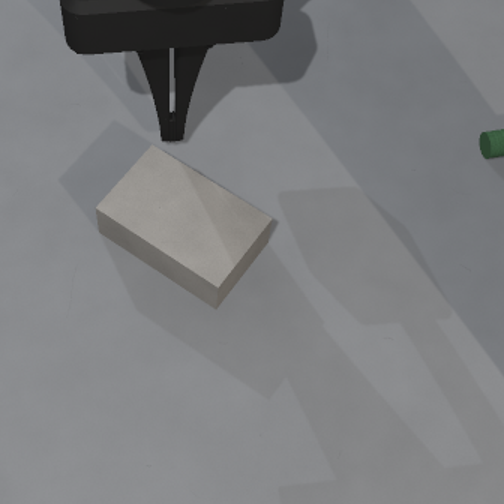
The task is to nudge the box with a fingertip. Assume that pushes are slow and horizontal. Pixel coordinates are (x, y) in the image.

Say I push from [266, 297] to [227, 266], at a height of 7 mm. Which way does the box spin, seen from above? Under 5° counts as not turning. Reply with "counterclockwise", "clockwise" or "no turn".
no turn
